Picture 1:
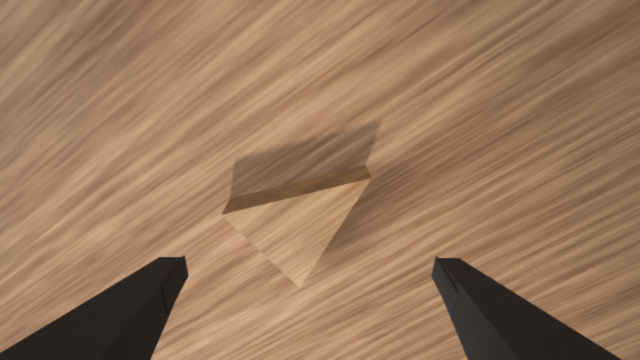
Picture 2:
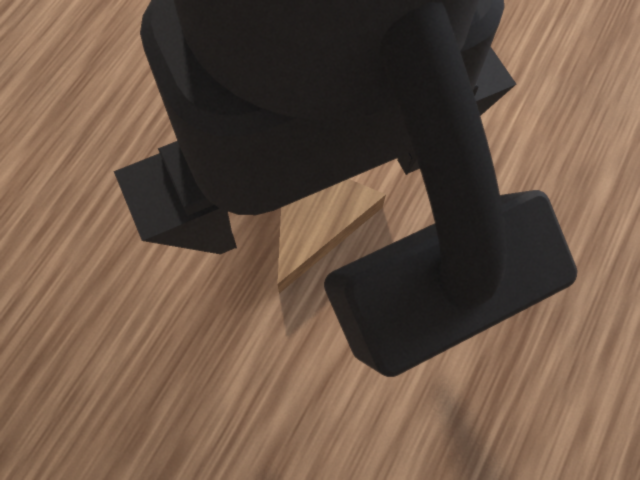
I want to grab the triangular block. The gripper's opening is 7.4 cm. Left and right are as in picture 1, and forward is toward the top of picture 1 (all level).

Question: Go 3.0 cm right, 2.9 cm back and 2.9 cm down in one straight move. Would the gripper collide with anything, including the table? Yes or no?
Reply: No
